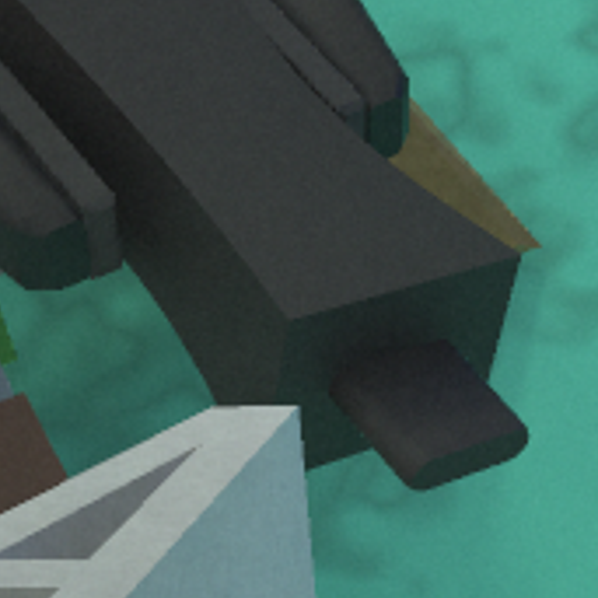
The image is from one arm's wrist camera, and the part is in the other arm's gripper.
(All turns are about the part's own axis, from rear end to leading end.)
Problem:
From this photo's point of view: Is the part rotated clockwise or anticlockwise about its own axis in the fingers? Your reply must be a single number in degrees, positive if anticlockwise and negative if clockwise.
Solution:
-11

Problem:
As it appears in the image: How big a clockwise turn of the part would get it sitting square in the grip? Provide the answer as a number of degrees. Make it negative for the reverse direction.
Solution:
-11
